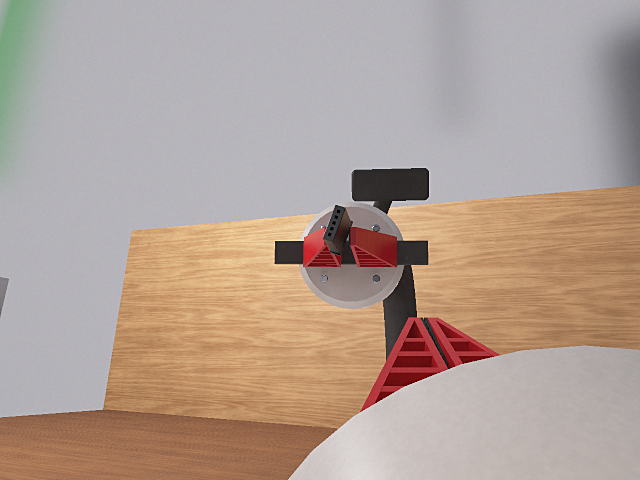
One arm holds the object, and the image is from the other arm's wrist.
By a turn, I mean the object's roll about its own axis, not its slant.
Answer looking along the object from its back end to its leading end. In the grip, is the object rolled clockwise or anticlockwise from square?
anticlockwise
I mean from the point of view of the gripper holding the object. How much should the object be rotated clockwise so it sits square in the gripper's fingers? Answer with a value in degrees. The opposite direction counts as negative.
+18.9
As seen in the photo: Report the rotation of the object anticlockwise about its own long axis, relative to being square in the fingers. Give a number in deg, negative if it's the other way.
-18.9
